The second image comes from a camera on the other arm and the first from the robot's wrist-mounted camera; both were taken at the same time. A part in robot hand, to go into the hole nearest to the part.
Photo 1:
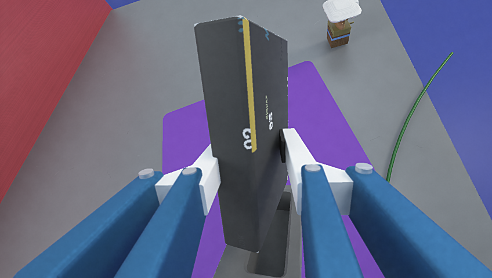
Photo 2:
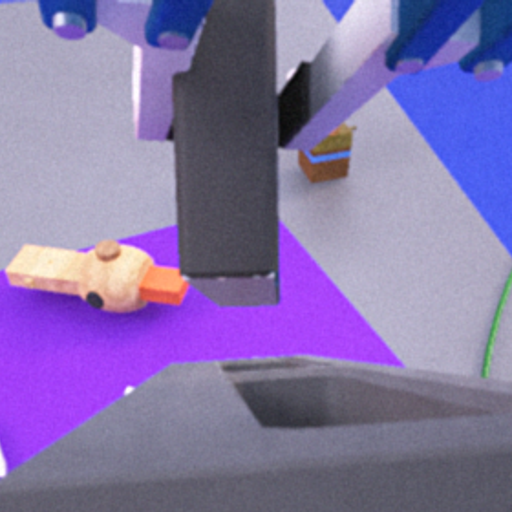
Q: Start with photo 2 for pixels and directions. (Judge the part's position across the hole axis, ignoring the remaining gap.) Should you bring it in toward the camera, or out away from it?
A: Out away from it
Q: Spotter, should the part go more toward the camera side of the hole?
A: No
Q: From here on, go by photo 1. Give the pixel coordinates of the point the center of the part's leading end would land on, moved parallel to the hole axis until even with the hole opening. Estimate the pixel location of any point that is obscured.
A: [265, 224]
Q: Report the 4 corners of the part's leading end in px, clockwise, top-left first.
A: [266, 175], [287, 178], [257, 254], [225, 244]
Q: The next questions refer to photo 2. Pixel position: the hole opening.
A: [262, 362]
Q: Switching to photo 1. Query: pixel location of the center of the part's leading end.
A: [263, 204]
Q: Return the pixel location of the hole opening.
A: [273, 221]
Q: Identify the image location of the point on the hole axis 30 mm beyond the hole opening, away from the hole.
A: [269, 183]
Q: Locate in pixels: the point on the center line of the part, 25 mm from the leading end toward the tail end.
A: [261, 169]
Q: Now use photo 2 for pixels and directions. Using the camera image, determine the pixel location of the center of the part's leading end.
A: [240, 295]
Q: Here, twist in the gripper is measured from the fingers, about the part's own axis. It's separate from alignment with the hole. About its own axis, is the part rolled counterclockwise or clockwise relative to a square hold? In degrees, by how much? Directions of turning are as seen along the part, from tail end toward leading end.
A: 17° clockwise
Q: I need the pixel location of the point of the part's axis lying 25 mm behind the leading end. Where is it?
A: [238, 187]
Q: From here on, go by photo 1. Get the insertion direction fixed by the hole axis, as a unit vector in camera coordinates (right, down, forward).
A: [0.12, 0.93, 0.34]
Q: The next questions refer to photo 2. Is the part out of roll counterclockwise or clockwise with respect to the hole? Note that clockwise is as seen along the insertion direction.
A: Clockwise
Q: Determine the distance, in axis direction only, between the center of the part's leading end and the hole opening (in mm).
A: 17
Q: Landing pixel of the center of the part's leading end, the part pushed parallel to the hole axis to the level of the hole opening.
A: [245, 364]
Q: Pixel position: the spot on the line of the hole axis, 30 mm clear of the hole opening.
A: [255, 239]
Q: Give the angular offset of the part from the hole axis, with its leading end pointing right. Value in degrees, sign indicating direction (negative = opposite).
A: -2
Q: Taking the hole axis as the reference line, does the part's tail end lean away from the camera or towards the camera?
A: Away
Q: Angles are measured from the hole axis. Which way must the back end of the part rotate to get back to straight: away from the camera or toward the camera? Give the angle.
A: Toward the camera, 2°
